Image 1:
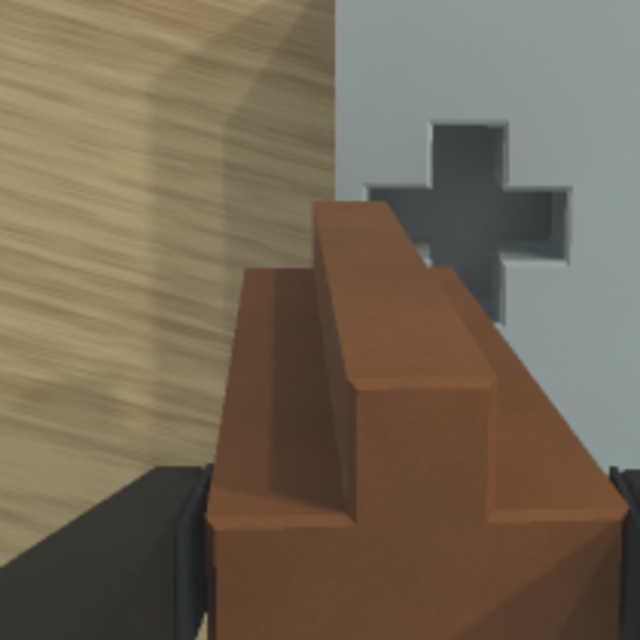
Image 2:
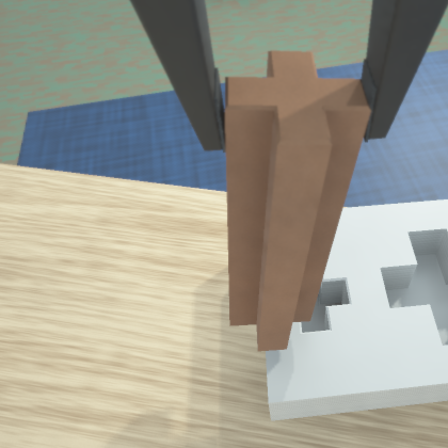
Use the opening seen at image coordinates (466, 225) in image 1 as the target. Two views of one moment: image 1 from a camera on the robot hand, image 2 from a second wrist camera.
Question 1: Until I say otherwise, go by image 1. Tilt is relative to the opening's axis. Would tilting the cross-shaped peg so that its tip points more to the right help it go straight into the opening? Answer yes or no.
yes
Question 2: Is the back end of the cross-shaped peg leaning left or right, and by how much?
Right, 5.4°
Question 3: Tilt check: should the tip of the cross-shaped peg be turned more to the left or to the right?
right
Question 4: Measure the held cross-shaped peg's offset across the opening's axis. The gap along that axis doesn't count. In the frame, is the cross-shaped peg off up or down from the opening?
down
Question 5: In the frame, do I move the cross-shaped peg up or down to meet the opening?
up
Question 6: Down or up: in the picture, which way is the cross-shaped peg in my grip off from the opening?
down
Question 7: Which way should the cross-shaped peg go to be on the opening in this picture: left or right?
right
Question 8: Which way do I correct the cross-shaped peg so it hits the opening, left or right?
right
